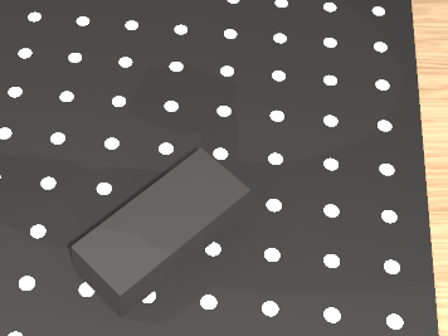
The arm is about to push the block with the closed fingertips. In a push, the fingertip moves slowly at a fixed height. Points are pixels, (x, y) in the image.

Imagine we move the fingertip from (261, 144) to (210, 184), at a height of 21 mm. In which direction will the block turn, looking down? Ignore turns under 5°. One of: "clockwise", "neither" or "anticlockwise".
neither
